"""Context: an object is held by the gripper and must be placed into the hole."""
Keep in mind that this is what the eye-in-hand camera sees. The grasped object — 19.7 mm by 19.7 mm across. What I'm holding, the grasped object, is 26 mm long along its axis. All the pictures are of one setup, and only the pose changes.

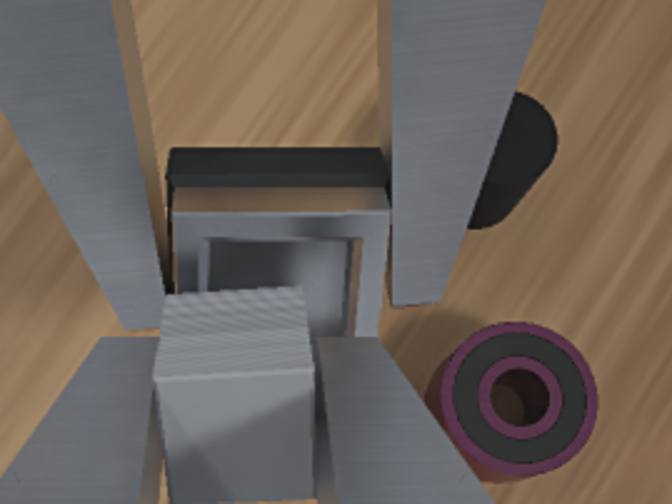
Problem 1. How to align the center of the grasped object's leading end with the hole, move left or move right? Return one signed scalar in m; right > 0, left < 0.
0.0062

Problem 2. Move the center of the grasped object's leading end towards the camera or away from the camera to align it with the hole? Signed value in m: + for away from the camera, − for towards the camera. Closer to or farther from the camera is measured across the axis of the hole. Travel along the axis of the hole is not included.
-0.0026

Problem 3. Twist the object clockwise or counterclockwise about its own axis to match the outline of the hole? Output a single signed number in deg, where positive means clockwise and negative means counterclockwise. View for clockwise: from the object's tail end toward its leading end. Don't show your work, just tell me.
4.1
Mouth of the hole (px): (278, 309)
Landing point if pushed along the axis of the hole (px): (238, 325)
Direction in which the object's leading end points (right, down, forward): [0.02, -0.52, 0.85]
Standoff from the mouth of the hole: 0.0070 m

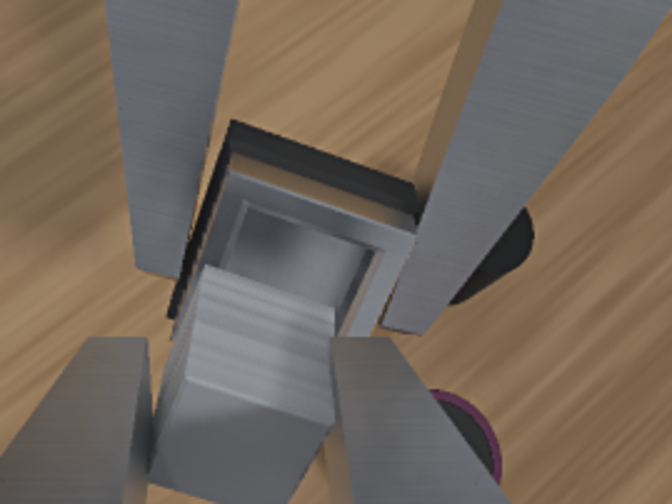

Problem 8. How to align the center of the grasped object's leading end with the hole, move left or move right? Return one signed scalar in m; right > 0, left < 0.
0.0060

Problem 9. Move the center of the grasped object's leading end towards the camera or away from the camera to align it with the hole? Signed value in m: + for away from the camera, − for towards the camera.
0.0006

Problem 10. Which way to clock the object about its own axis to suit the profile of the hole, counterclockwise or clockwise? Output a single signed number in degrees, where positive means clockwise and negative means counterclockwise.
-1.3
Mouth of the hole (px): (288, 291)
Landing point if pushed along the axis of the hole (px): (251, 286)
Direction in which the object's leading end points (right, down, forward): [0.09, -0.66, 0.75]
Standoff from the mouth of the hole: 0.0179 m

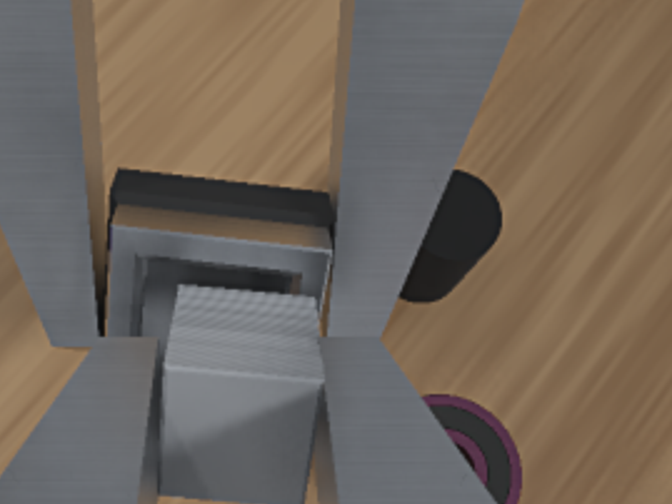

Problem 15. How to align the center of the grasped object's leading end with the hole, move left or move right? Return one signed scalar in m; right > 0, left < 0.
-0.0046

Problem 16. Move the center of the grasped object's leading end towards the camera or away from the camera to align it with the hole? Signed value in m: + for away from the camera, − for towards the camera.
-0.0012

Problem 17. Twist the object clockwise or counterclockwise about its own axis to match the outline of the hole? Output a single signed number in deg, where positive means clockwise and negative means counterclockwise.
1.7
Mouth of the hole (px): (210, 338)
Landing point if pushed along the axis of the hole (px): (240, 346)
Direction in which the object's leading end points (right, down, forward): [0.04, -0.52, 0.85]
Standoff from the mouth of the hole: 0.0011 m
